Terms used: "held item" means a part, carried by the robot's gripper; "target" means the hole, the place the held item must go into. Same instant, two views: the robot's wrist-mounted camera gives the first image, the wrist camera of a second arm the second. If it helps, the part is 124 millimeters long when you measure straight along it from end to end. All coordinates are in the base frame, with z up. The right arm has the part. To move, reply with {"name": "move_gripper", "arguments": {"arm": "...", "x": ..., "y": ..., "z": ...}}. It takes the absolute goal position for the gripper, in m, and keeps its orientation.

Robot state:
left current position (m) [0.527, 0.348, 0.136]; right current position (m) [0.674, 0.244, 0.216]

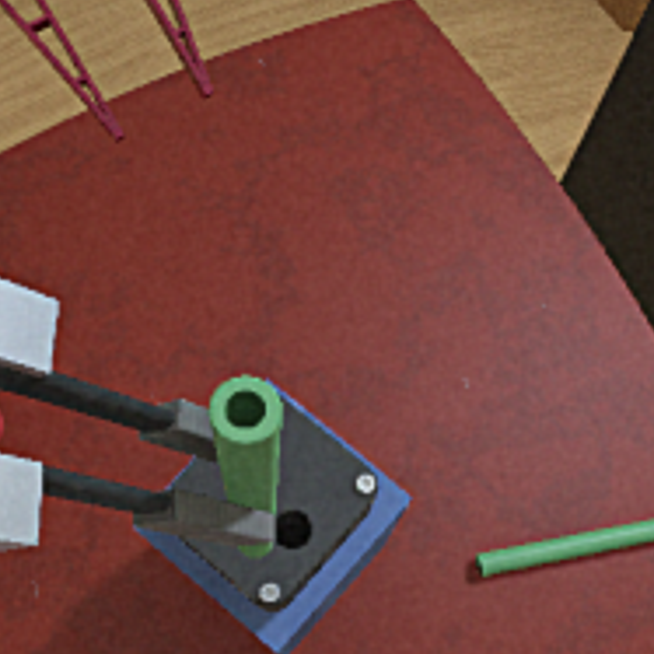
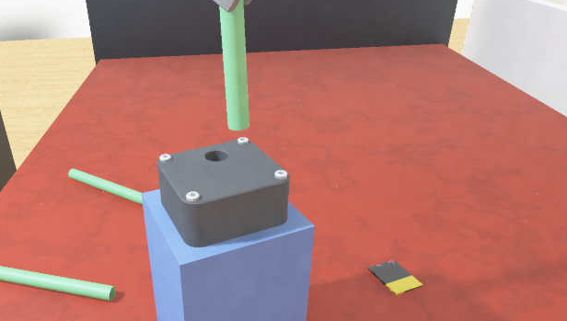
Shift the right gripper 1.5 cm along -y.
{"name": "move_gripper", "arguments": {"arm": "right", "x": 0.674, "y": 0.229, "z": 0.216}}
